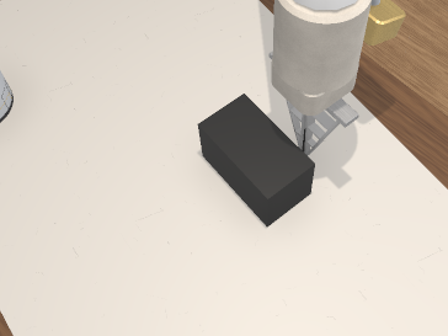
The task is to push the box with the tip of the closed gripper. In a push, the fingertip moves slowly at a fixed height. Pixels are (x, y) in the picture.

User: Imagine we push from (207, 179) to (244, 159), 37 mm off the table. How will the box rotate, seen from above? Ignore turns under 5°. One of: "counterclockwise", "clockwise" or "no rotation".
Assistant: no rotation
